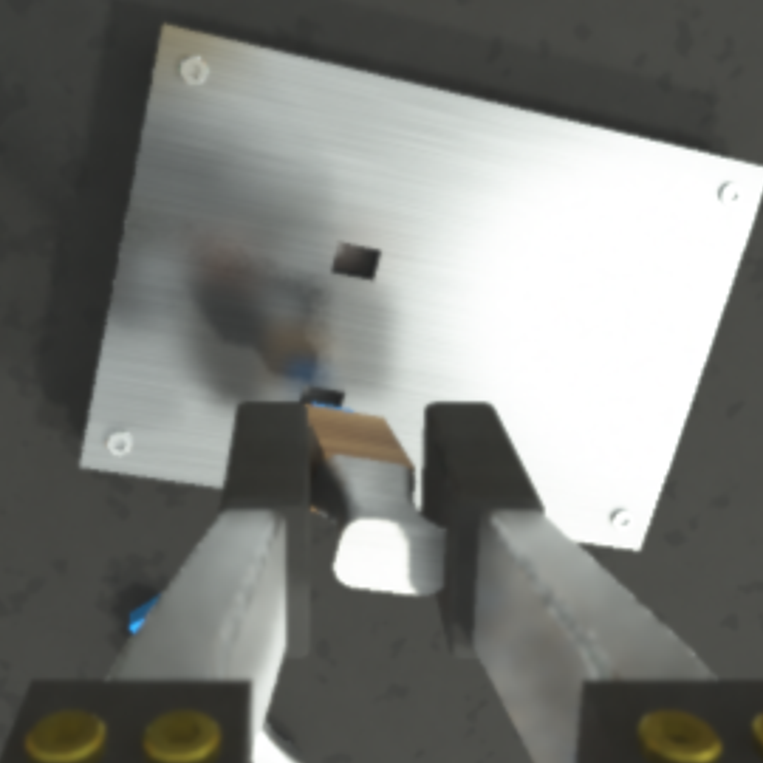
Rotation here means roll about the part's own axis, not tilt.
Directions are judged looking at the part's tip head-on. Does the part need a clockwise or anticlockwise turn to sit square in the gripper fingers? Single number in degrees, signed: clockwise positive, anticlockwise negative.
13

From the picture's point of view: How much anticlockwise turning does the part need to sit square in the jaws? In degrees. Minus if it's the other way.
13

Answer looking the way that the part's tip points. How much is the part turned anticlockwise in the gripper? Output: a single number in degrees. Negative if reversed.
-13

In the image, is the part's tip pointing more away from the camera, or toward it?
Away

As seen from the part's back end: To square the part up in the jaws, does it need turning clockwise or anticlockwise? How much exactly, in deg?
Anticlockwise, 13 degrees
